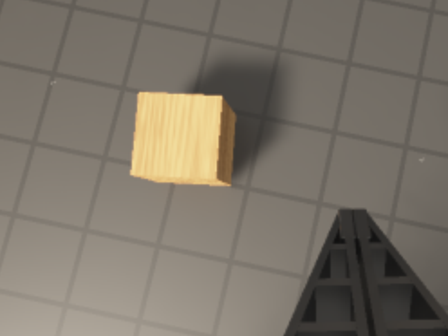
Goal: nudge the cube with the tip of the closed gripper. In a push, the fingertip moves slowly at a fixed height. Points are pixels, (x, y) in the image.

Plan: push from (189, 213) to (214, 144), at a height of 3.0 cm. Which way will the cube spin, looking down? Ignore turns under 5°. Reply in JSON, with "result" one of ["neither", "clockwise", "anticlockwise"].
{"result": "anticlockwise"}
